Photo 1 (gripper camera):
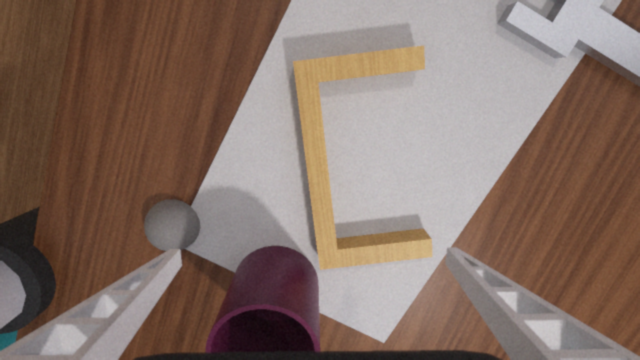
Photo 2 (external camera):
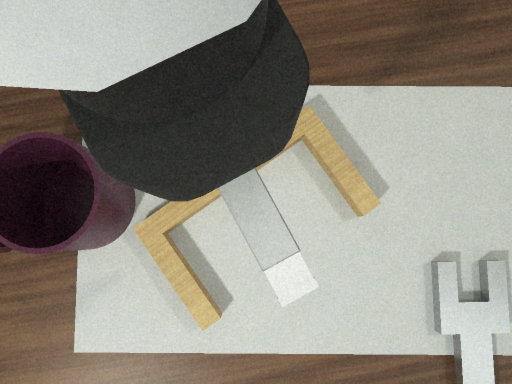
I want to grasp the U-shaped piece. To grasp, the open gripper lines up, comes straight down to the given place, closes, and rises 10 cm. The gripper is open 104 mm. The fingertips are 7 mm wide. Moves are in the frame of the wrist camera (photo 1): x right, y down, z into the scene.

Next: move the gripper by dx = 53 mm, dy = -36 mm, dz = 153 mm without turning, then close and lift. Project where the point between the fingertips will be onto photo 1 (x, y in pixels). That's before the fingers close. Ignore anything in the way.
(381, 172)

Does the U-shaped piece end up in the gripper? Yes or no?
No
